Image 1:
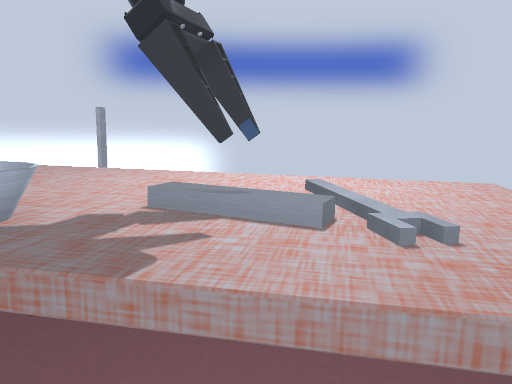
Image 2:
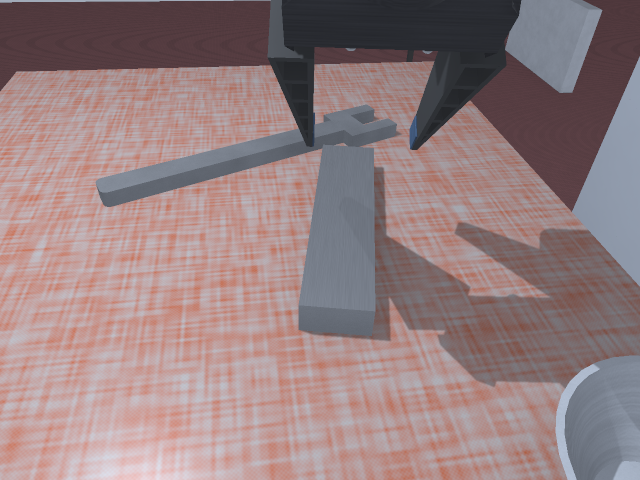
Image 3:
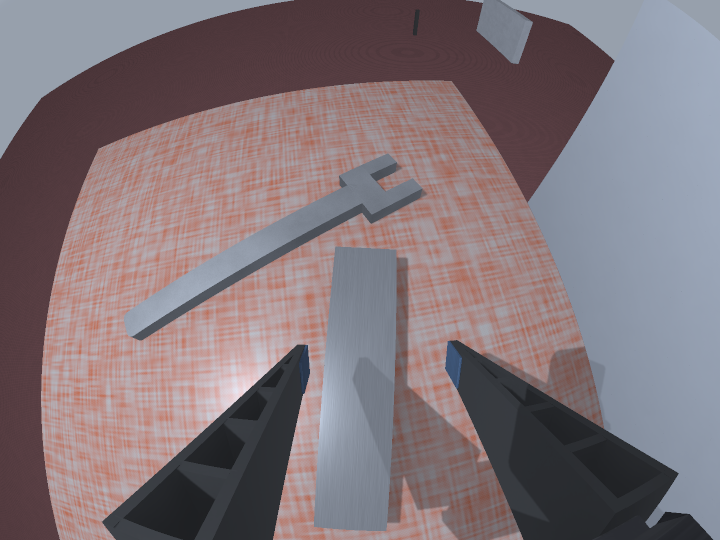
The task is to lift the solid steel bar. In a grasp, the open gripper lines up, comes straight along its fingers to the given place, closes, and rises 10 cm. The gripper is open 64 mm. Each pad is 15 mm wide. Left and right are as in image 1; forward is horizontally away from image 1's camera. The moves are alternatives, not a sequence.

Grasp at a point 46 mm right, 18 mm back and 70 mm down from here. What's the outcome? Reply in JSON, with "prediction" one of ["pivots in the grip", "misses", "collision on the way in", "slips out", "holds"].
{"prediction": "pivots in the grip"}

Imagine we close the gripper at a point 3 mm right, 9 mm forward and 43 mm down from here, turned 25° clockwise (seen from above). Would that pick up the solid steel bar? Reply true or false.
false
